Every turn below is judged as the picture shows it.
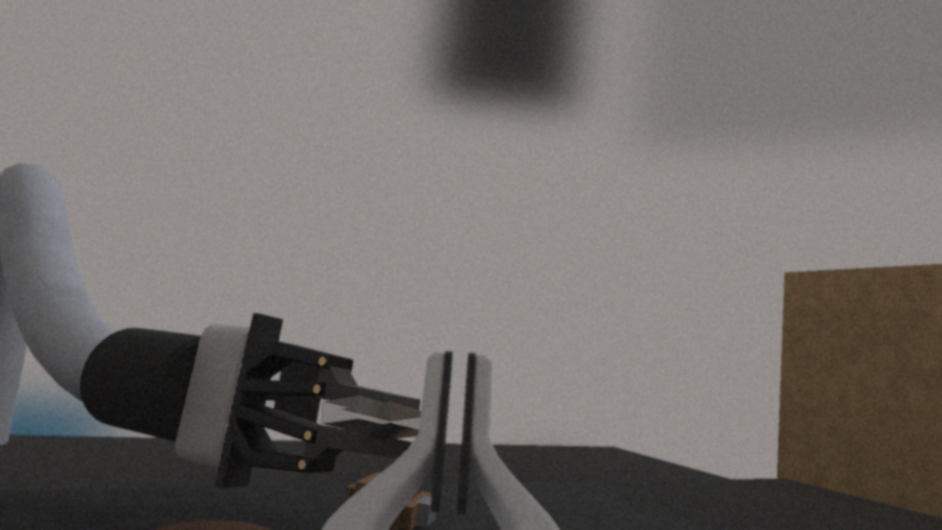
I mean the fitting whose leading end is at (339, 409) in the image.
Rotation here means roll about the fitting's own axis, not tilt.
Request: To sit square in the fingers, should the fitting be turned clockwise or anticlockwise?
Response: clockwise
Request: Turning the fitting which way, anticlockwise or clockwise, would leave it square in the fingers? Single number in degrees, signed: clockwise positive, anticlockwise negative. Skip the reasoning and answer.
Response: 15
